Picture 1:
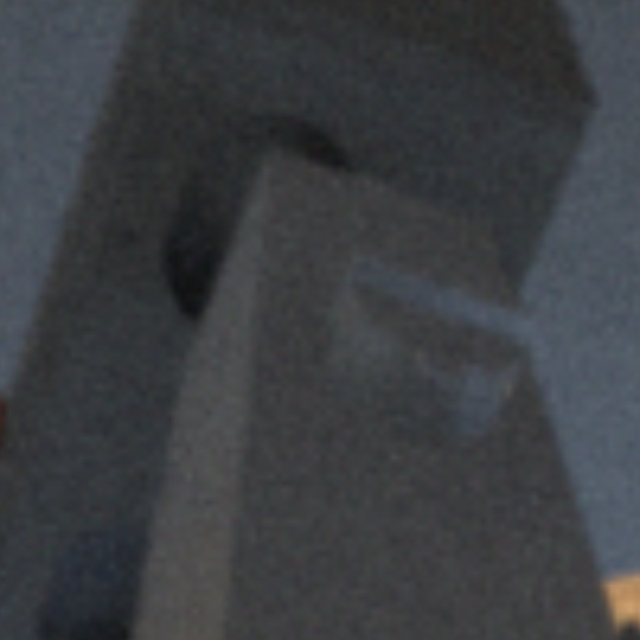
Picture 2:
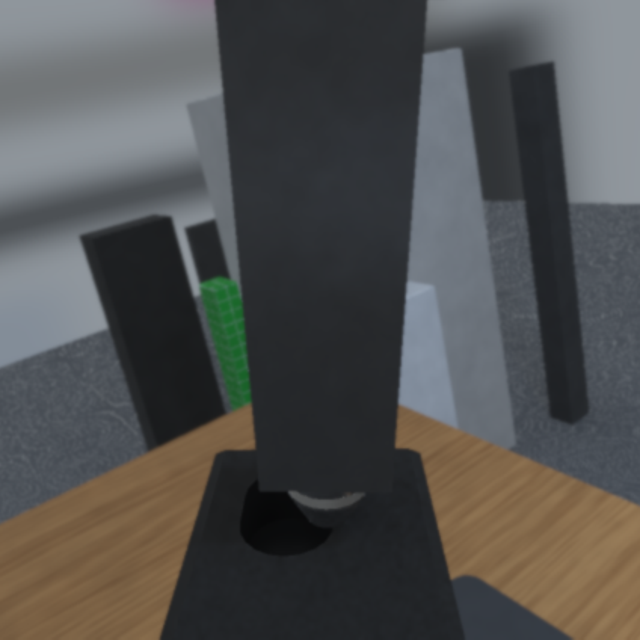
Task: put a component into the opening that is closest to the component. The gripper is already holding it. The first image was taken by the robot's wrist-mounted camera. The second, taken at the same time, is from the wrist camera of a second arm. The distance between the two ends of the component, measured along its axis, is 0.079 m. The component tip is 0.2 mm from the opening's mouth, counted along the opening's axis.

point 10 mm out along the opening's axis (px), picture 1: [257, 291]
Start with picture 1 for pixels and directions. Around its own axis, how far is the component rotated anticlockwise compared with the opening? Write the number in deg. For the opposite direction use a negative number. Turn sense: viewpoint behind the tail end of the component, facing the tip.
-2
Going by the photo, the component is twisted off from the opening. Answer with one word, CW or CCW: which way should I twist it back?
CCW
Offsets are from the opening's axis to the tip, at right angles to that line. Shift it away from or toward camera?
Toward
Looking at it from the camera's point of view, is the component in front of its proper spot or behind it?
behind
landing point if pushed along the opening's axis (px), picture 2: [328, 507]
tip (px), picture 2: [328, 506]
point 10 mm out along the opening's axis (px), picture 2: [286, 433]
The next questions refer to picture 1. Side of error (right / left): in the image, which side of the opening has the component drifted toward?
Right
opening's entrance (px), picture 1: [259, 229]
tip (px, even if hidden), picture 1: [331, 249]
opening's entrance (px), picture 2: [288, 508]
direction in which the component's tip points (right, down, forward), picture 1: [0.00, -0.50, 0.86]
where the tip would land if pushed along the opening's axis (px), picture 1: [331, 249]
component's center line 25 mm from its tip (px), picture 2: [327, 305]
